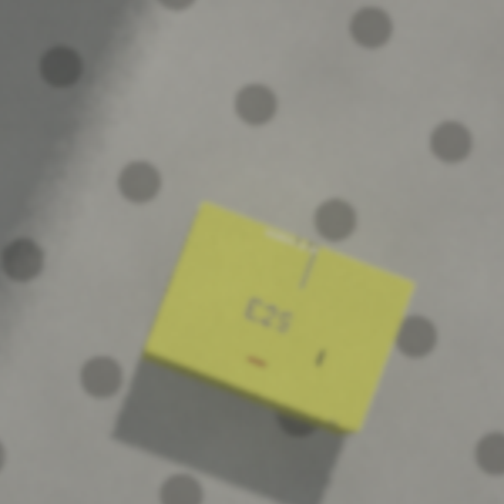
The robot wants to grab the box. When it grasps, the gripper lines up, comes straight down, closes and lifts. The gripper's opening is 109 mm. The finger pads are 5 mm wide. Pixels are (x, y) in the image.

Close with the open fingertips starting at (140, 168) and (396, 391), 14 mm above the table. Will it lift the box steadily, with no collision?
Yes
